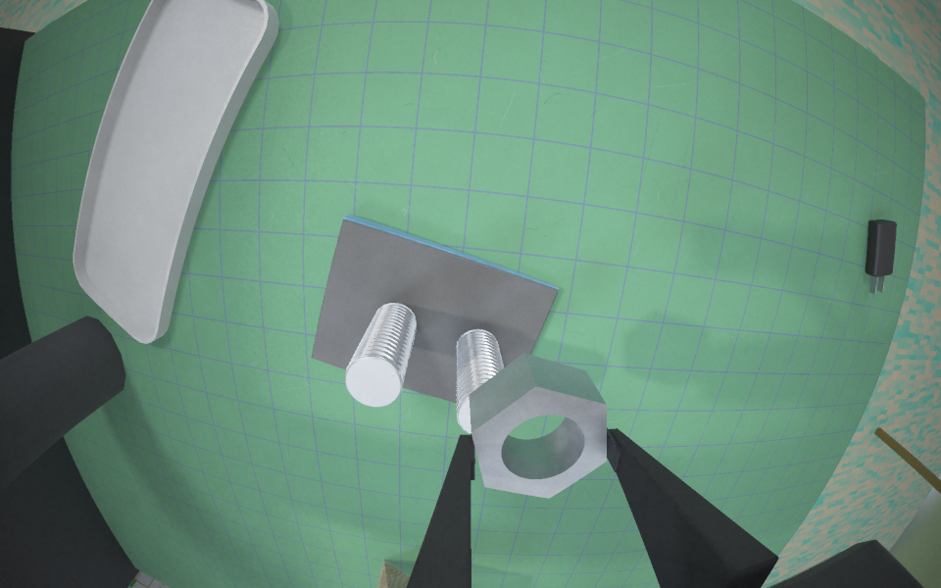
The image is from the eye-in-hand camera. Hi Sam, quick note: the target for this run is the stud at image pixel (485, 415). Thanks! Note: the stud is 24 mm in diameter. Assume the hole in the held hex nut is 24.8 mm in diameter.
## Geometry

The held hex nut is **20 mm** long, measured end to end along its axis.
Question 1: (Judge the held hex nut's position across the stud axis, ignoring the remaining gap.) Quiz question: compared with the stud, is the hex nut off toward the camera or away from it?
Toward it

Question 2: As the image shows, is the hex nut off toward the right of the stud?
Yes

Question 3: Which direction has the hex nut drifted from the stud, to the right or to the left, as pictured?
It has drifted to the right.
